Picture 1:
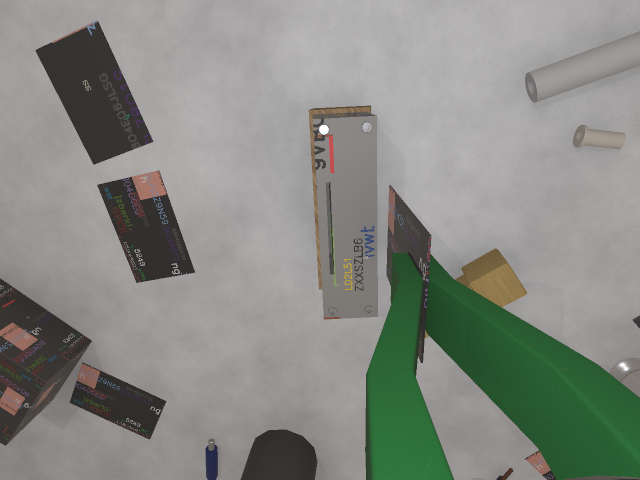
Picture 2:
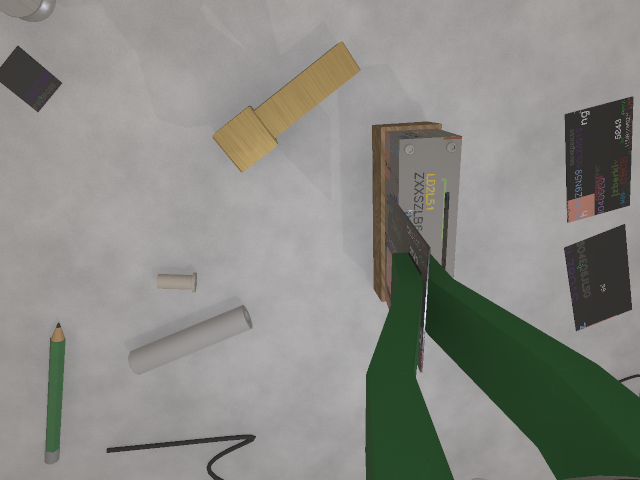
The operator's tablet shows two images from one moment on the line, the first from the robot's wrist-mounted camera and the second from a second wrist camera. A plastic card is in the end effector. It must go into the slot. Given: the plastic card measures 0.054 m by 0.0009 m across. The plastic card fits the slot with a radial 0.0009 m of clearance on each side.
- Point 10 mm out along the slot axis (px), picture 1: x=330, y=235
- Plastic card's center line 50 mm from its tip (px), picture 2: x=406, y=275
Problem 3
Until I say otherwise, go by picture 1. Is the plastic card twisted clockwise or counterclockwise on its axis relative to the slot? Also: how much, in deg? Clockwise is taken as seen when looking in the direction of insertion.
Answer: Clockwise, 1°
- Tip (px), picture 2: x=388, y=239
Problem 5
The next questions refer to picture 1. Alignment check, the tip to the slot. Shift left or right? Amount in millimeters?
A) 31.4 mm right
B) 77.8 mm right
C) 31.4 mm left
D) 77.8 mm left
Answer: C
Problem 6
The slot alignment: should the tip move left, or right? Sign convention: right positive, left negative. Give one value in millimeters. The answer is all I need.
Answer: -31.4
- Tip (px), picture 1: x=388, y=231
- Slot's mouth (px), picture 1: x=330, y=230
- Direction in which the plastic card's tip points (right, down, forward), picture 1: [-0.01, -0.33, 0.94]
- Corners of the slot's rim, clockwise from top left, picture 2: x=445, y=192, x=449, y=192, x=444, y=282, x=440, y=282
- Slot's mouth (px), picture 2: x=444, y=239
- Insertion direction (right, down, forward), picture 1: [-0.01, -0.33, 0.94]
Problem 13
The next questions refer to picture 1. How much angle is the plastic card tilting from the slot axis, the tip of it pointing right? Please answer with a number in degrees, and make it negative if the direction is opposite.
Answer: 0
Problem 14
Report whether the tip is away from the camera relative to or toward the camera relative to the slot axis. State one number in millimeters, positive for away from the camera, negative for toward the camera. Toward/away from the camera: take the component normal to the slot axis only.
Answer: 11.1
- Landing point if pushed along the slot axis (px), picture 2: x=387, y=238
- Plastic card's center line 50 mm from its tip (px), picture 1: x=406, y=265
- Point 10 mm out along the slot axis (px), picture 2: x=450, y=245
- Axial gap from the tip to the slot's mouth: 1.5 mm
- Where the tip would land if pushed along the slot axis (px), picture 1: x=388, y=230
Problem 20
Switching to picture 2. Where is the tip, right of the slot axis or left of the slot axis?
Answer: Left
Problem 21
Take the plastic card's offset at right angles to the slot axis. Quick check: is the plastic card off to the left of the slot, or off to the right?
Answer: It's off to the left.
